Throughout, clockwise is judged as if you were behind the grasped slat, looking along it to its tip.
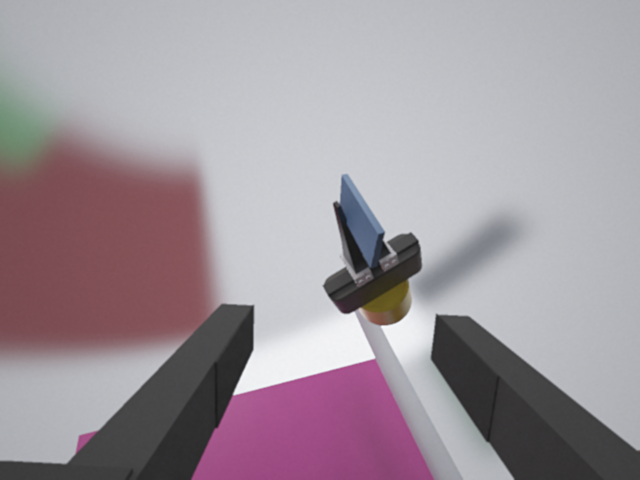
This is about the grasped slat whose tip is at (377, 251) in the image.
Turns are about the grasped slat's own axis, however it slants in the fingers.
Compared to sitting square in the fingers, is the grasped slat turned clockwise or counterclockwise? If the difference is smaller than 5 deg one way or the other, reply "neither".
counterclockwise
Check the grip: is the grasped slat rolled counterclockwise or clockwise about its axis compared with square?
counterclockwise
